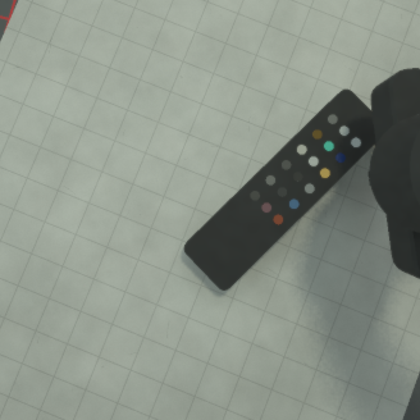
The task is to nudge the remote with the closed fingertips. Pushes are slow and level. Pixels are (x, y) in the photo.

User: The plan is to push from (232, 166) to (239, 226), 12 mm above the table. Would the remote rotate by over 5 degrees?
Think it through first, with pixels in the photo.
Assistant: In the photo, it goes mostly down.
The center of mass is at (284, 188).
The push's line passes left of the center of mass.
Pushing down, left of the center of mass, turns it counterclockwise.
Answer: Yes
